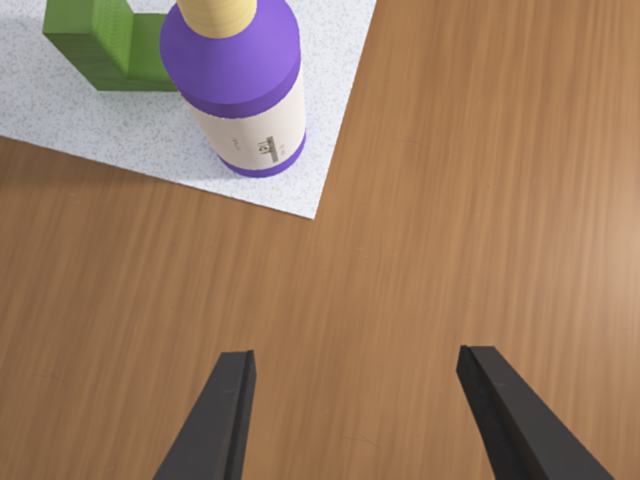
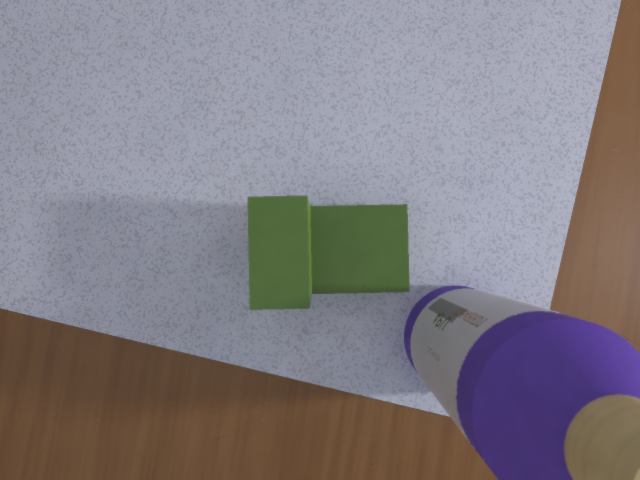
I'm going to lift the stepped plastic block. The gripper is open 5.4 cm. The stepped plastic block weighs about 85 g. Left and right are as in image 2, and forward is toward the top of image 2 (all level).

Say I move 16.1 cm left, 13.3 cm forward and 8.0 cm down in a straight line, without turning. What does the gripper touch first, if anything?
Nothing
